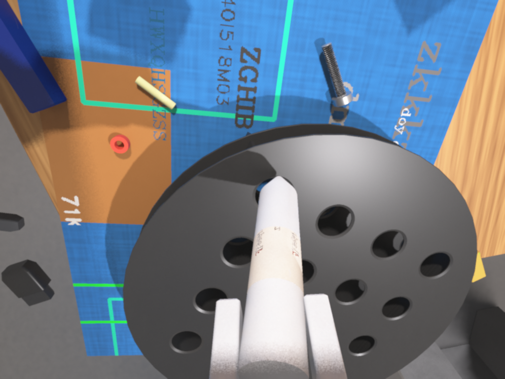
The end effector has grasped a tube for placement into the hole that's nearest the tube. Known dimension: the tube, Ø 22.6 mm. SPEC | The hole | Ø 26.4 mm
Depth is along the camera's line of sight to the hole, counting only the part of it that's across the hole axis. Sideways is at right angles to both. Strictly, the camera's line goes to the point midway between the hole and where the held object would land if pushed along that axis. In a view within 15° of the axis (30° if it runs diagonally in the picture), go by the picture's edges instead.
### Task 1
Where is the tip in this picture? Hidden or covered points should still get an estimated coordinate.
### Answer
(278, 179)

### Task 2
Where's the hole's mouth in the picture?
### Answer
(273, 195)

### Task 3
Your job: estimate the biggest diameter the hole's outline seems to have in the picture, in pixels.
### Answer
38

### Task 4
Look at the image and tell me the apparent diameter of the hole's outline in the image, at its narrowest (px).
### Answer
33

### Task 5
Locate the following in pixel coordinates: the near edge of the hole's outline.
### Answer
(267, 179)

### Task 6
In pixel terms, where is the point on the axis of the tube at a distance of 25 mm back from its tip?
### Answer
(278, 201)

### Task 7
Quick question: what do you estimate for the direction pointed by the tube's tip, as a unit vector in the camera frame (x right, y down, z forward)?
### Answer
[0.09, -0.55, 0.83]

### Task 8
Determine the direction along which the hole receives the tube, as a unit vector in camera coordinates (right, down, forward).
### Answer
[-0.10, -0.43, 0.90]

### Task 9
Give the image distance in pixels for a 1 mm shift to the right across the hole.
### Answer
1.4

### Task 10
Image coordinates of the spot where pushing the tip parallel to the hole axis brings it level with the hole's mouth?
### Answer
(277, 175)

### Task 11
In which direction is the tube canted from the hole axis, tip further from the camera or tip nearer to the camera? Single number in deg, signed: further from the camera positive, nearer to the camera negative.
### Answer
-3

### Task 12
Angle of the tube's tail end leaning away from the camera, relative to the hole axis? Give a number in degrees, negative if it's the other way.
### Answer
+3

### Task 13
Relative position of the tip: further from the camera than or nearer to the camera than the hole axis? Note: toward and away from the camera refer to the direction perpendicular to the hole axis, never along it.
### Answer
nearer

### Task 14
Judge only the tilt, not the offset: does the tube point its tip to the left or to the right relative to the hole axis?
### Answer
right

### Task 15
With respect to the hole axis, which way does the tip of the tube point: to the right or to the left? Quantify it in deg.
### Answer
13° right
